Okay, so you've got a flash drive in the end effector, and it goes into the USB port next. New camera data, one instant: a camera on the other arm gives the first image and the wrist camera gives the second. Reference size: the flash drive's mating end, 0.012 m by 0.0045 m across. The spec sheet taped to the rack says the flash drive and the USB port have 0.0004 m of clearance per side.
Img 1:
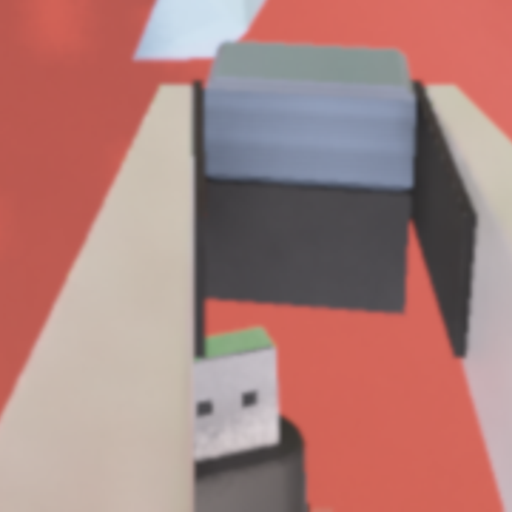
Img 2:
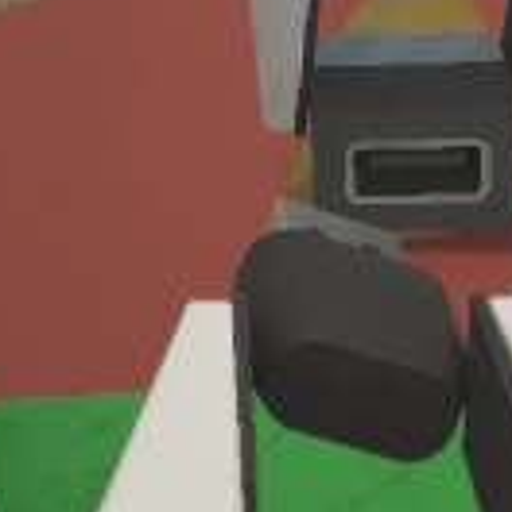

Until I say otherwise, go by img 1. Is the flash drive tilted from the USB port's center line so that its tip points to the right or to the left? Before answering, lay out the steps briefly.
Tip at x=219, y=344
10 mm back along its center line: x=222, y=427
If it were straight, that would be at x=217, y=425
The difference has a component of 4.5 px to the right
At about 8.78 px/mm, that's 4.5 / 8.78 = 0.5 mm
Its tail end leans asin(0.5 / 10) = 3° that way, so its tip points to the left
Answer: left
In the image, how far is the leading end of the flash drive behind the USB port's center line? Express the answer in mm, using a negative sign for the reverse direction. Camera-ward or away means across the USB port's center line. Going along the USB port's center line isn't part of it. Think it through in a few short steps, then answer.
Img 1: tip at x=219, y=344, USB port at x=303, y=273
Img 2: tip at x=329, y=234, USB port at x=417, y=171
Let g be the gap along the axis, d the offset away from img 1's camera, and s the offset to the right in img 1
s ≈ -9.1 mm
In img 1 it looks 8.2 mm out along the axis: 0.87 g - 0.49 d - 0.02 s = 8.2
In img 2 it looks 4.3 mm out along the axis: 0.43 g + 0.88 d + 0.2 s = 4.3
Solving: g = 10.3 mm, d = 1.9 mm
Answer: 1.9
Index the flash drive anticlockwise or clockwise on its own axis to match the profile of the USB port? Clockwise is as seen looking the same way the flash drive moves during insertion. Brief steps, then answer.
Across its tip, its midline runs from x=168, y=354 to x=269, y=335
Matched to the USB port, that would run from x=166, y=343 to x=272, y=346
So it's rolled about 22° clockwise
Answer: anticlockwise
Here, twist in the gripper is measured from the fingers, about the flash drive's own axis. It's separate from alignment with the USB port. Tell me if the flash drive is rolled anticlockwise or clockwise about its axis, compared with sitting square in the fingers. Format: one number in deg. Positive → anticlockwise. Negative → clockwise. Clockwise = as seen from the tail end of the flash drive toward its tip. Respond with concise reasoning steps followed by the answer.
Across its tip, its midline runs from x=168, y=354 to x=269, y=335
Square in the fingers, that would run from x=166, y=344 to x=272, y=345
So it's rolled about 20° clockwise
Answer: -20
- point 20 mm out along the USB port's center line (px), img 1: x=298, y=439
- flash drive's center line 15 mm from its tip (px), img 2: x=344, y=311
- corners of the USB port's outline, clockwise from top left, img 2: x=353, y=149, x=481, y=146, x=481, y=193, x=354, y=196
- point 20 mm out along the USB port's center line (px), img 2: x=437, y=266
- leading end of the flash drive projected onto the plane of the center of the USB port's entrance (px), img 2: x=326, y=188
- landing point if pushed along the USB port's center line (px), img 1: x=221, y=259
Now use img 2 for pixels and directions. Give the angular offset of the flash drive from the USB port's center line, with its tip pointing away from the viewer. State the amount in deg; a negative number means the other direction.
1
